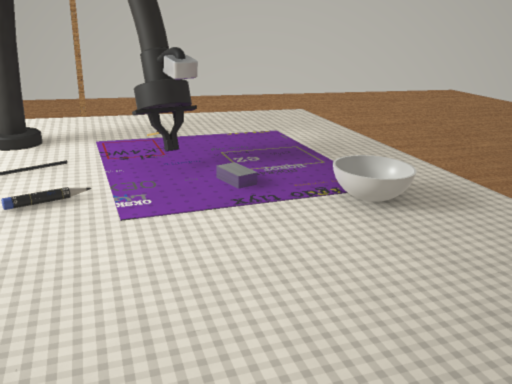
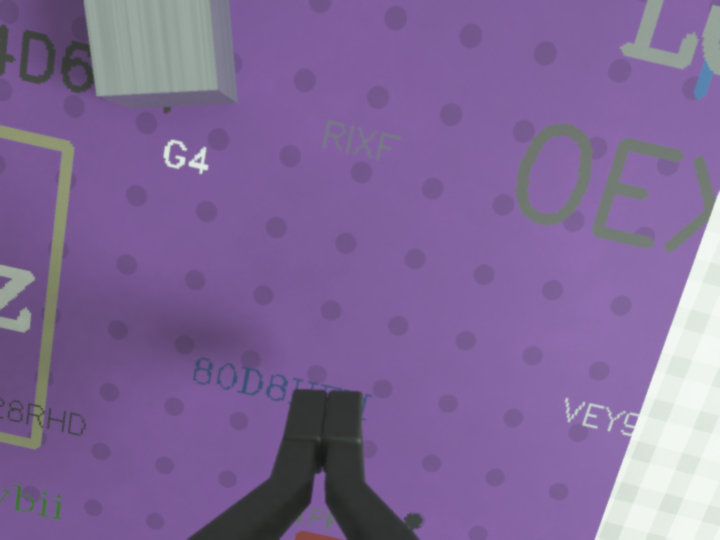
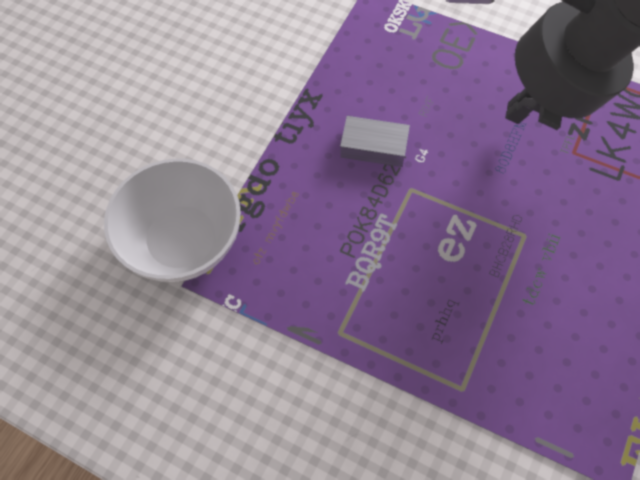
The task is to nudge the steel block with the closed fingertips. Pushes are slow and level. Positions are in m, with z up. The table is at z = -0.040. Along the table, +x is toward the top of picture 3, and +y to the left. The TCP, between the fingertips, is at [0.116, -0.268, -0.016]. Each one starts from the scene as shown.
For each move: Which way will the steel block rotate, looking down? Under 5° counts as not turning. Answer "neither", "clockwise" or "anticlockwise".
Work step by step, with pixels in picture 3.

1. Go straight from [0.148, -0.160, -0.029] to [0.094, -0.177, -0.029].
Center of mass: [374, 141]
Path: [387, 93] to [409, 142]
Looking along the push, its line passes 0.029 m left of the center of mass.
Pushing on the left turns it clockwise.
Answer: clockwise

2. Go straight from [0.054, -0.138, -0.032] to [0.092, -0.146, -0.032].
Center of mass: [374, 141]
Path: [367, 183] to [374, 146]
The line of the push goes through the center of mass.
That leaves almost no lever to turn it.
Answer: neither

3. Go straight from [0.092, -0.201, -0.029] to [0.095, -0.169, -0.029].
Center of mass: [374, 141]
Path: [436, 143] to [400, 141]
The line of the push goes through the center of mass.
That leaves almost no lever to turn it.
Answer: neither
